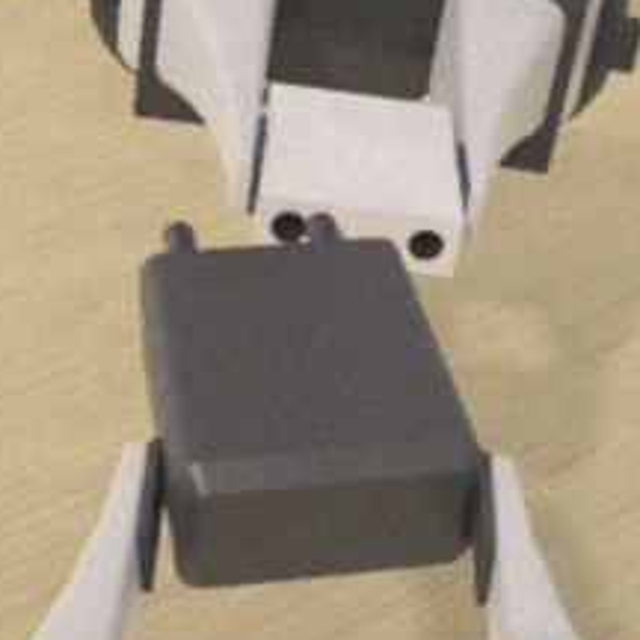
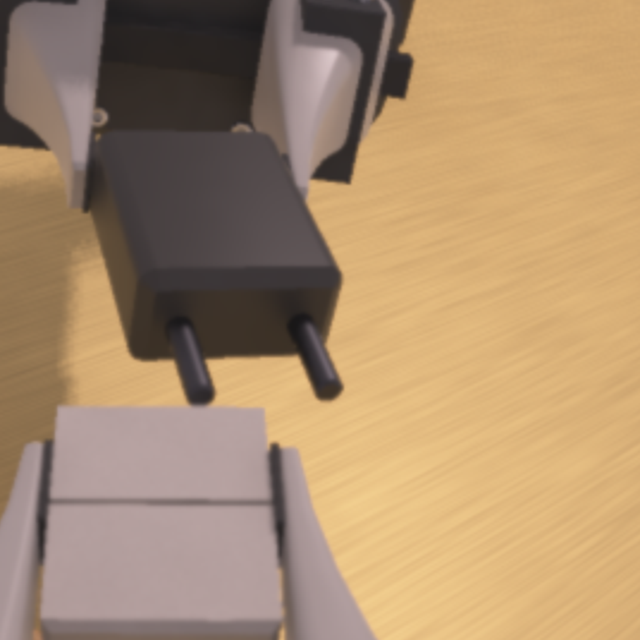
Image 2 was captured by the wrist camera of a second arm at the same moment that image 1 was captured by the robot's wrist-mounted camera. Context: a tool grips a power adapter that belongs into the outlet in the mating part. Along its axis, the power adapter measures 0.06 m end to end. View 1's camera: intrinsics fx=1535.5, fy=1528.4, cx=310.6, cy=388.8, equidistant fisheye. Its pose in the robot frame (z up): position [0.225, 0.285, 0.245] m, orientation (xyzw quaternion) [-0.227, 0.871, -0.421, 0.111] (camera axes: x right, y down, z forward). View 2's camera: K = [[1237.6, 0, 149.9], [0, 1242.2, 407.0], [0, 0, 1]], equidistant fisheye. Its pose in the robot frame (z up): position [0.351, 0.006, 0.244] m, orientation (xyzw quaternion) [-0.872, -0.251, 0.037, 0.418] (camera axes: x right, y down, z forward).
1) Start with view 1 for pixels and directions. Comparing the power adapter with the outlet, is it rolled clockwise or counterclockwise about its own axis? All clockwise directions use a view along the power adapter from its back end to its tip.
counterclockwise

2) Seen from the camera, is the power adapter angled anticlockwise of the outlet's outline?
Yes

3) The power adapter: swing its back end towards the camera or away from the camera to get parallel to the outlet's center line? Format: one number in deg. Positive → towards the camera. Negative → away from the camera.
1

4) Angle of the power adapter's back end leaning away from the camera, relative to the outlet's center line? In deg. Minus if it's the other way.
1

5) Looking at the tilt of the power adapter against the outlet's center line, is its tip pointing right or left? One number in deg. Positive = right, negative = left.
-11

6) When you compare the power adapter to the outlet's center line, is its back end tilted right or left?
right

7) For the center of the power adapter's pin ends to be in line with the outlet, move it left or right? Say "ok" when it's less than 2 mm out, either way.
right

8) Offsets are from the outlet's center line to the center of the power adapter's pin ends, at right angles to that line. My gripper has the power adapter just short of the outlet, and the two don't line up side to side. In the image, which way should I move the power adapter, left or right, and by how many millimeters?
Right, 14.7 mm

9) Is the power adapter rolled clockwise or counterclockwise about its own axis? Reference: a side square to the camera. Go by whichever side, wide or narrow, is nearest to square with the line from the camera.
clockwise

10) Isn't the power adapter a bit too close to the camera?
Yes

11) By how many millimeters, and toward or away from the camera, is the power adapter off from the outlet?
3.5 mm toward the camera.
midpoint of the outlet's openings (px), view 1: (357, 236)
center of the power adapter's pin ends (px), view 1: (249, 228)
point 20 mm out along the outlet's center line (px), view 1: (358, 316)
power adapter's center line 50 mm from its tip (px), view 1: (315, 468)
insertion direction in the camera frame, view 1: [0.02, -0.59, 0.81]
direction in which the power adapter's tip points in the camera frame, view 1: [-0.17, -0.60, 0.78]
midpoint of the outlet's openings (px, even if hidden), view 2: (160, 430)
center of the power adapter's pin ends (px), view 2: (267, 395)
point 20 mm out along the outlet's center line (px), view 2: (160, 337)
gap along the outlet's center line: 5.1 mm
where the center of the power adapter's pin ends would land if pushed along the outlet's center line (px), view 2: (269, 420)
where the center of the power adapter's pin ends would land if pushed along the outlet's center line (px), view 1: (251, 209)

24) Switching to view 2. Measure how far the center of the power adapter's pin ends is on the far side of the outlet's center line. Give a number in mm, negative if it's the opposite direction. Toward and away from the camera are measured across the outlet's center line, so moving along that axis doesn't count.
-0.9

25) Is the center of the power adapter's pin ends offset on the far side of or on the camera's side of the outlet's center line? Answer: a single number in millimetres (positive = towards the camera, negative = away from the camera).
0.9
